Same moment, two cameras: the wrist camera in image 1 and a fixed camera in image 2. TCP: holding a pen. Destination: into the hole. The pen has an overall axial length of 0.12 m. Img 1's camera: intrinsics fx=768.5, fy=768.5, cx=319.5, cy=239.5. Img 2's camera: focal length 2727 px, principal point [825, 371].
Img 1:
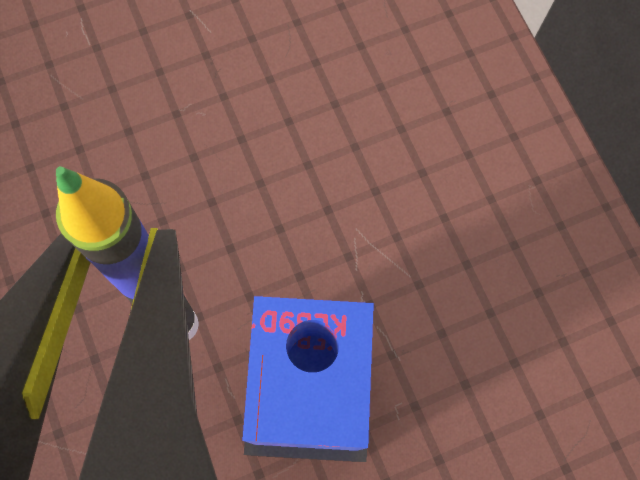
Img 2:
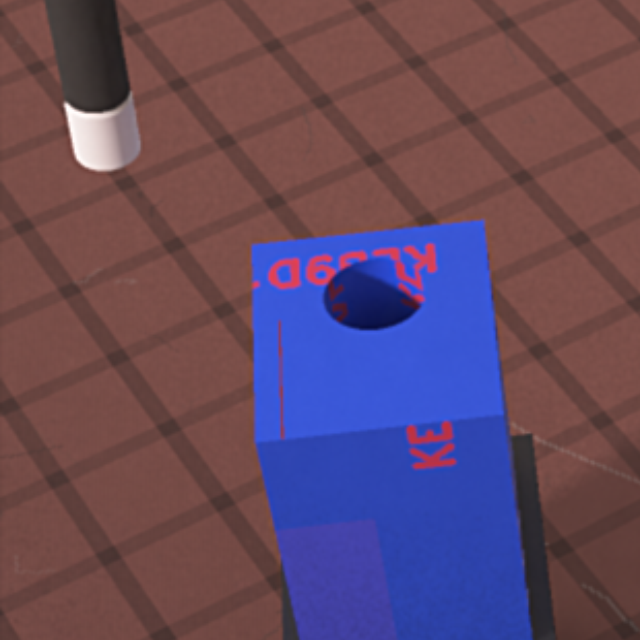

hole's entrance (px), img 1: [312, 345]
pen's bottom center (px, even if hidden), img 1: [180, 325]
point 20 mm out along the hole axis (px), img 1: [312, 335]
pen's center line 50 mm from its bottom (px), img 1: [152, 289]
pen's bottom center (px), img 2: [108, 153]
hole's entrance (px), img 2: [374, 293]
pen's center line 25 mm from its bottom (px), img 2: [83, 21]
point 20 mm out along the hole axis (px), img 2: [359, 200]
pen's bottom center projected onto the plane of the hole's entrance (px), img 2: [152, 326]
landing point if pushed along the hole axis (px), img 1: [199, 345]

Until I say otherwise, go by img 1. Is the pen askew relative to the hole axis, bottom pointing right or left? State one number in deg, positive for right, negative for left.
-2.9

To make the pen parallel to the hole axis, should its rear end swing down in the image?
no

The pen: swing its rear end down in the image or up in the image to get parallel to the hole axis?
up
